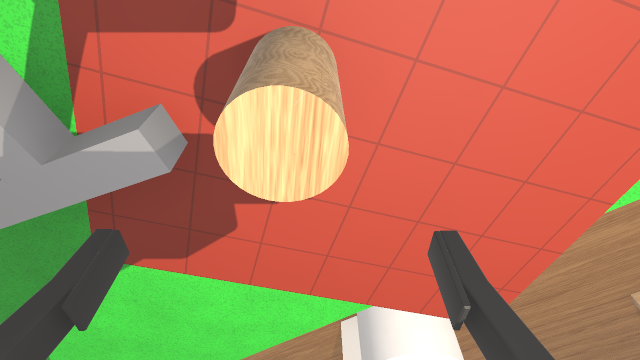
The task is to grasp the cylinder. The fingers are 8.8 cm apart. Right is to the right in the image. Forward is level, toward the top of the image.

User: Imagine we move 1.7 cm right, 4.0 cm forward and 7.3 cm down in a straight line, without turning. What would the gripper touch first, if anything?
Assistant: Nothing
